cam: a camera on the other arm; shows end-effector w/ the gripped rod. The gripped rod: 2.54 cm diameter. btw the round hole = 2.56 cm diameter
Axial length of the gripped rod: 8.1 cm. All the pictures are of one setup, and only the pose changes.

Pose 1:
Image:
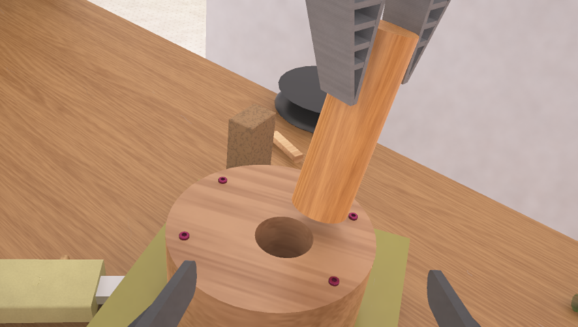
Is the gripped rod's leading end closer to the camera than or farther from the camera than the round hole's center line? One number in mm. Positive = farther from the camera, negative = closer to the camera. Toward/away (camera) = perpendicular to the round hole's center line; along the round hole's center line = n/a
10.5
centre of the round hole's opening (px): (284, 236)
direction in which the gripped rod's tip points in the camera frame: [-0.28, 0.86, 0.43]

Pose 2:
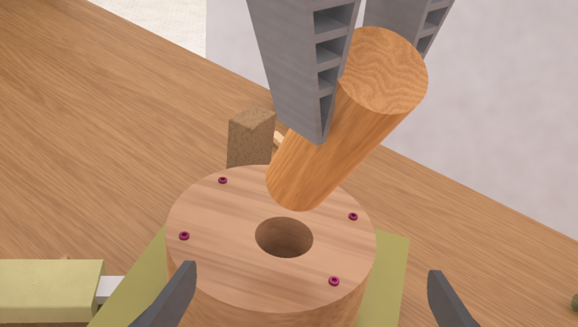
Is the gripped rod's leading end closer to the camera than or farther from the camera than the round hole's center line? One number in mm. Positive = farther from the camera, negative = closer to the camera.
-3.0
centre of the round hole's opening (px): (284, 236)
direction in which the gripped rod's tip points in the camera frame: [-0.24, 0.37, 0.89]

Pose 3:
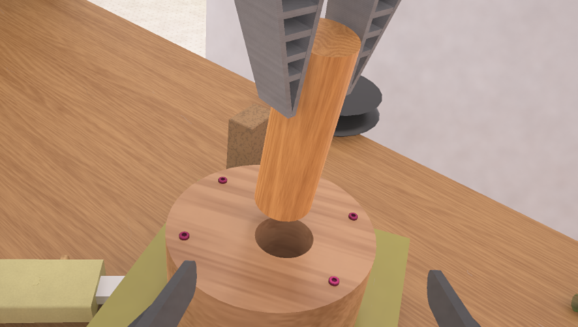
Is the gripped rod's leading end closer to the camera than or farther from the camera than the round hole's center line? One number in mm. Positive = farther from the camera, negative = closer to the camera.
10.9
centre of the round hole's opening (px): (284, 236)
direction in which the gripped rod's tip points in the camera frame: [-0.17, 0.72, 0.68]

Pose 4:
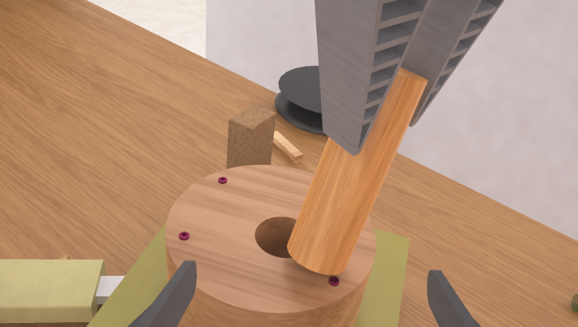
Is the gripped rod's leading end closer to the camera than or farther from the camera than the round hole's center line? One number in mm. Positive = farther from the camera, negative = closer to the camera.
-12.1
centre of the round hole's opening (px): (284, 236)
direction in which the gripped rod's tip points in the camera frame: [-0.32, 0.88, 0.34]

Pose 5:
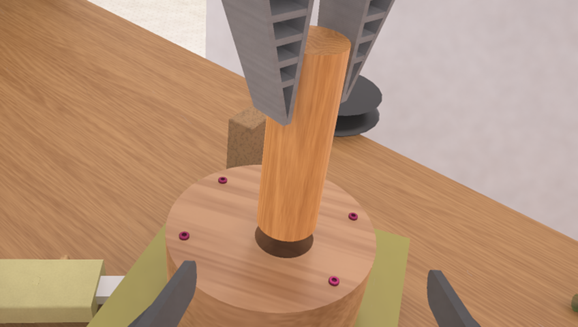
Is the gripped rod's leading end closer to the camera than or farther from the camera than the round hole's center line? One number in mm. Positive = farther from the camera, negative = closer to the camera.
0.0
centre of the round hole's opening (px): (284, 236)
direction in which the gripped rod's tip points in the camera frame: [-0.11, 0.81, 0.58]

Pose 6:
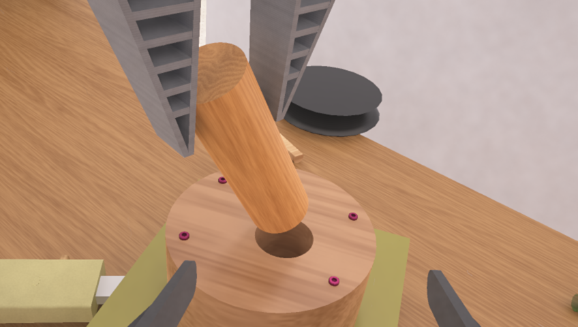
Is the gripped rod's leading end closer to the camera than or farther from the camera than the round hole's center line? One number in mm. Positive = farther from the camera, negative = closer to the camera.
3.3
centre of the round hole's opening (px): (284, 236)
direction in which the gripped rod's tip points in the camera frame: [0.25, 0.56, 0.79]

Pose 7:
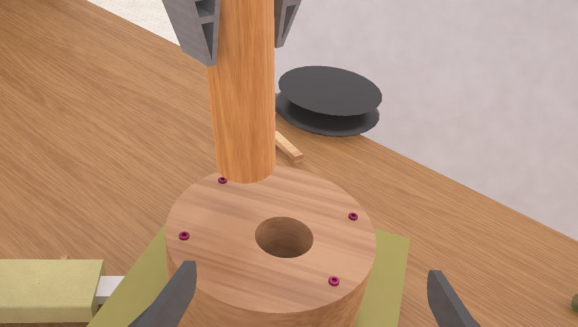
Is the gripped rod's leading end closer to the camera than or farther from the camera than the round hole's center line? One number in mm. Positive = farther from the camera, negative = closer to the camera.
18.7
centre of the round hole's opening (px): (284, 236)
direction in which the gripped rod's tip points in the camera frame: [-0.01, 0.75, 0.67]

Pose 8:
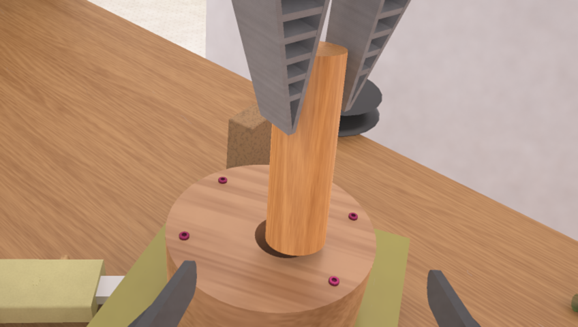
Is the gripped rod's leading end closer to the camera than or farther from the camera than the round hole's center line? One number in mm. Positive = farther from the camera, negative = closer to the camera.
-3.8
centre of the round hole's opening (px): (284, 236)
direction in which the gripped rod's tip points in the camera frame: [-0.07, 0.90, 0.43]
